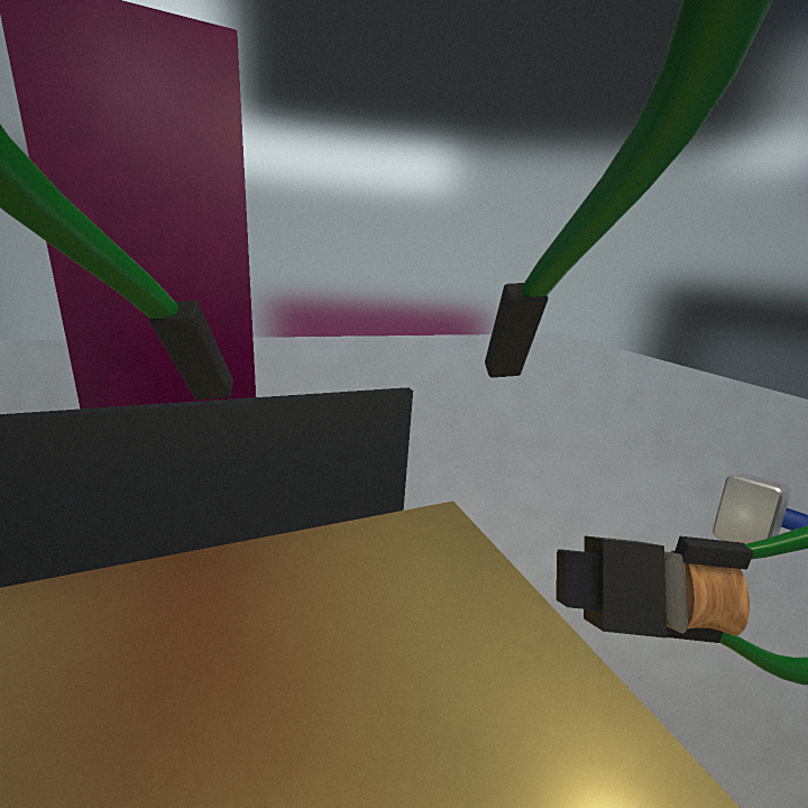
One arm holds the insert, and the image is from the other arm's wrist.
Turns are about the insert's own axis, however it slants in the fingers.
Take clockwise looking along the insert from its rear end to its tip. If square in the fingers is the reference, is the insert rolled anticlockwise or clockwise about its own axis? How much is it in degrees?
clockwise, 29°

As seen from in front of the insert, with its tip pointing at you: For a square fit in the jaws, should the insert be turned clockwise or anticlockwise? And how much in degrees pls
clockwise, 29°

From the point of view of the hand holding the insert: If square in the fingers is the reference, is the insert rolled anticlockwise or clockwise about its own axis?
clockwise
